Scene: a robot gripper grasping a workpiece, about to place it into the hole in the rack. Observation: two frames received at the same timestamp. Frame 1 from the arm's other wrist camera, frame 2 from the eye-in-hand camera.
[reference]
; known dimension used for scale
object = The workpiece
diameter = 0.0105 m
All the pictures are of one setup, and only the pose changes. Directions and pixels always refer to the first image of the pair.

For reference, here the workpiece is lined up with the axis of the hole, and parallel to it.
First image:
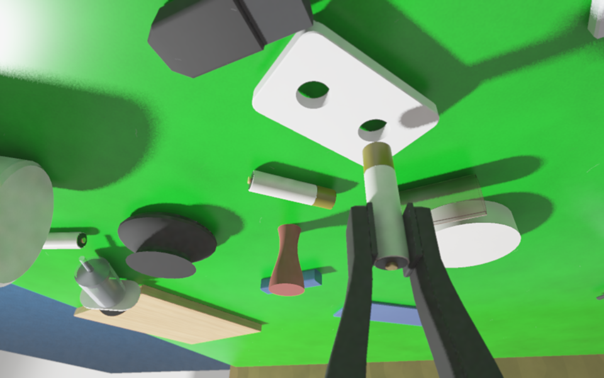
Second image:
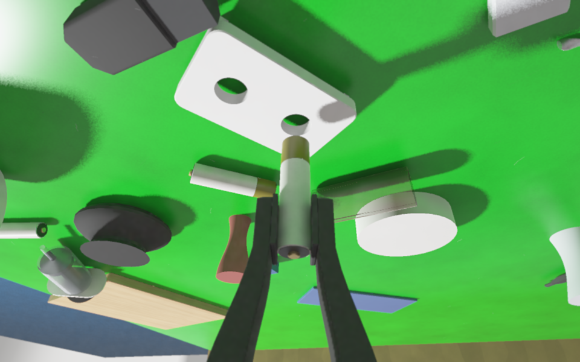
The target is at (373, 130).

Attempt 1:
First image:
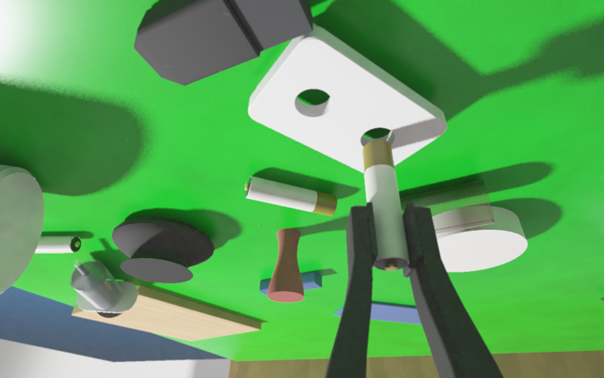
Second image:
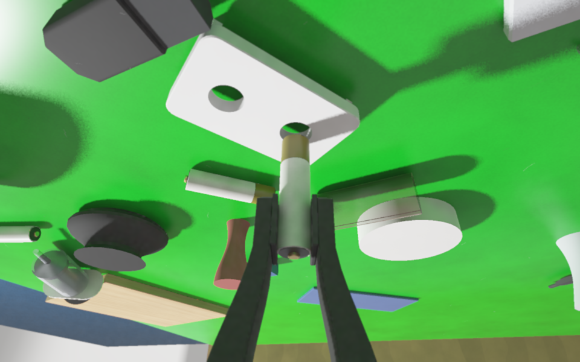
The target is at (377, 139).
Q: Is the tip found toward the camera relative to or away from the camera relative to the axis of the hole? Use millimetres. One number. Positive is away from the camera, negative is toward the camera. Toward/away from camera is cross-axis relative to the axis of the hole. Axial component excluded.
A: 3
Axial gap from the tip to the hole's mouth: 2 mm

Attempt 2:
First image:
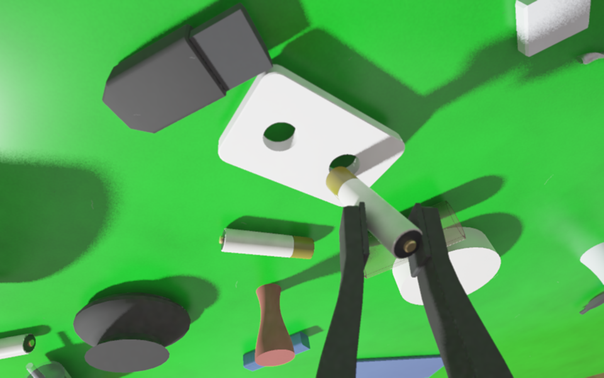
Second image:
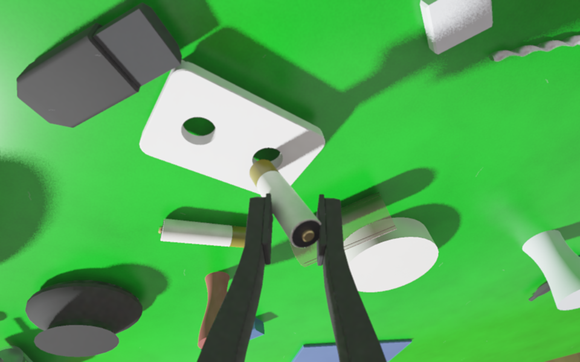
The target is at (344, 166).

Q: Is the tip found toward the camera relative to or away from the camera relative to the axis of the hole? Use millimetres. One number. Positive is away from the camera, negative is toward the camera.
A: 3
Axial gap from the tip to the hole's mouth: 2 mm

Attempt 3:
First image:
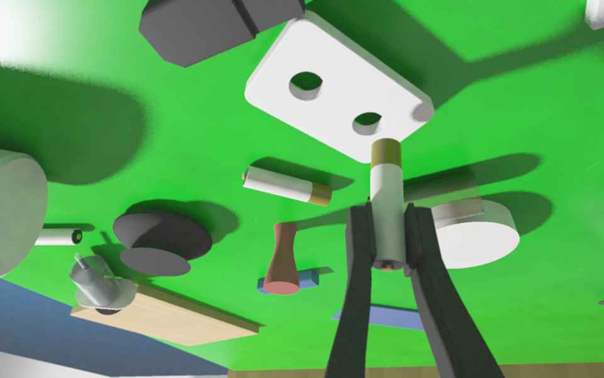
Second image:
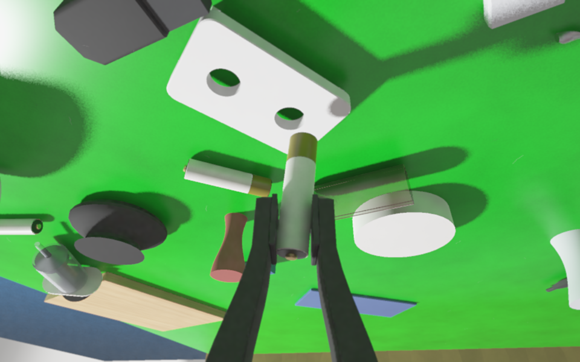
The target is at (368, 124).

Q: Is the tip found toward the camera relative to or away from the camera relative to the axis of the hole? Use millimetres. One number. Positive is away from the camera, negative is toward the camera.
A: 1
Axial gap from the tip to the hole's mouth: 11 mm

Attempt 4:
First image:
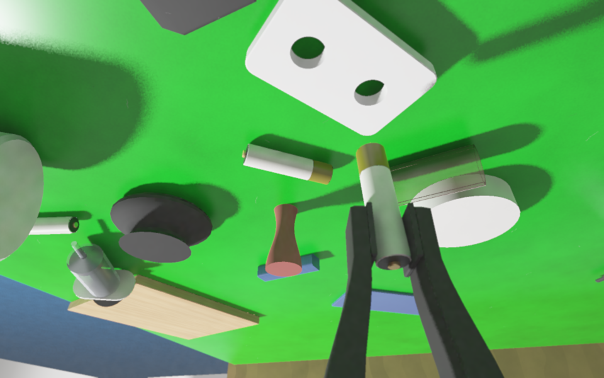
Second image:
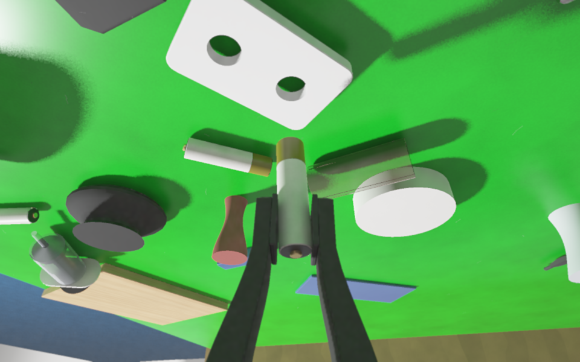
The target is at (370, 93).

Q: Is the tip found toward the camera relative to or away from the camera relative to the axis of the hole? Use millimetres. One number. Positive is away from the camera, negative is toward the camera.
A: 11
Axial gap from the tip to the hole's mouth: 19 mm

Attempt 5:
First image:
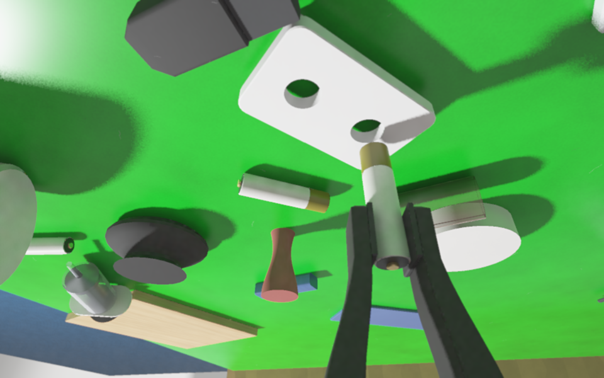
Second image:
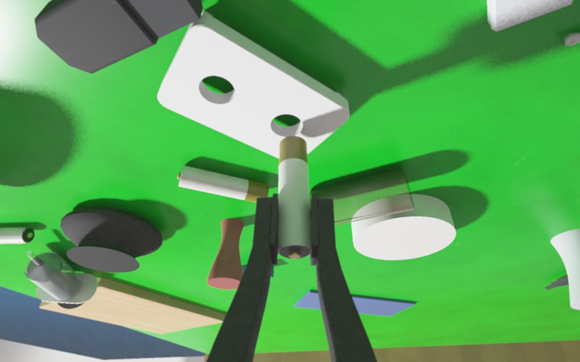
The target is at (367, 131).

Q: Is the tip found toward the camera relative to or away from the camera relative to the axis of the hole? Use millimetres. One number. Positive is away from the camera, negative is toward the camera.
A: 5
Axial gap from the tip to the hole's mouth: 5 mm
